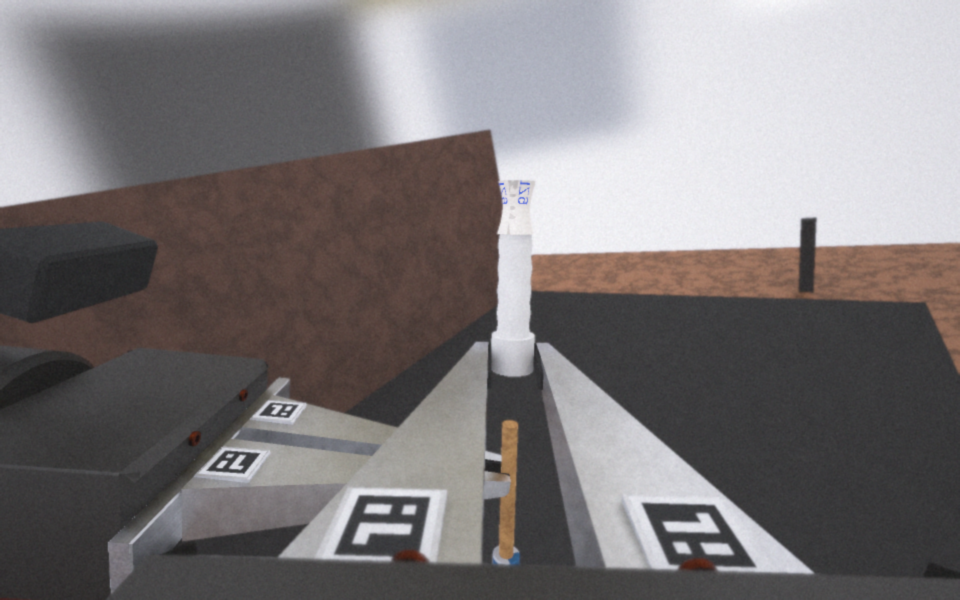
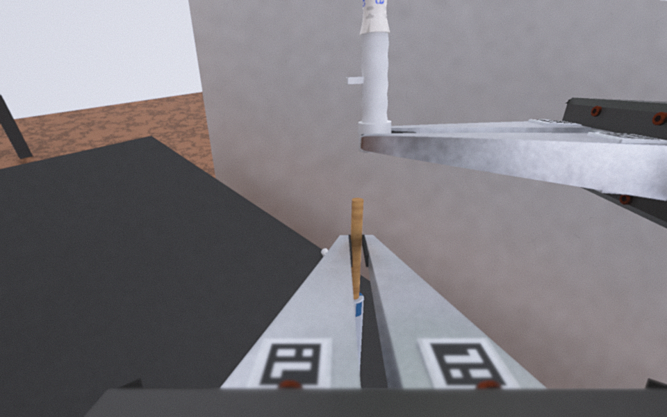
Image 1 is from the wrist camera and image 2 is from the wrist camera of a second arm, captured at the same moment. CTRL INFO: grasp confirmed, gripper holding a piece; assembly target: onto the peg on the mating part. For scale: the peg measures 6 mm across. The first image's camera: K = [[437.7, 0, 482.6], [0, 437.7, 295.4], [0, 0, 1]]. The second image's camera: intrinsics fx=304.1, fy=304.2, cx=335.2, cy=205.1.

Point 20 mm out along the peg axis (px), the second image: x=359, y=161
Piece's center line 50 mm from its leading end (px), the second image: x=374, y=29
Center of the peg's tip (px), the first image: x=510, y=424
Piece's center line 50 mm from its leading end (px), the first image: x=516, y=228

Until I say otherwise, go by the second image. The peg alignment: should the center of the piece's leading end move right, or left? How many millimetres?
Left, 7 mm

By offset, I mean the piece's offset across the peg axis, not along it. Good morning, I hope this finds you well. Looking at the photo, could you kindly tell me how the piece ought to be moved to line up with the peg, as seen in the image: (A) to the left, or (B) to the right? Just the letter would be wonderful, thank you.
A

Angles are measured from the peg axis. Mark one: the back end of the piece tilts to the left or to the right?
left

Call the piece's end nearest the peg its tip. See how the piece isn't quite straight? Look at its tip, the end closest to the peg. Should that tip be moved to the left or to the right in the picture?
Left
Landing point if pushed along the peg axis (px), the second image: x=371, y=200
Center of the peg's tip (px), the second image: x=357, y=199
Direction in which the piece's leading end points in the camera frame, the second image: [0.05, 0.93, 0.37]
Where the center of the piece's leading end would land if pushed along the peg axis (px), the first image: x=510, y=433
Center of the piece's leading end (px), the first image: x=512, y=369
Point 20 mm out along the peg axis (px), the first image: x=511, y=376
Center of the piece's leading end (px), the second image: x=374, y=149
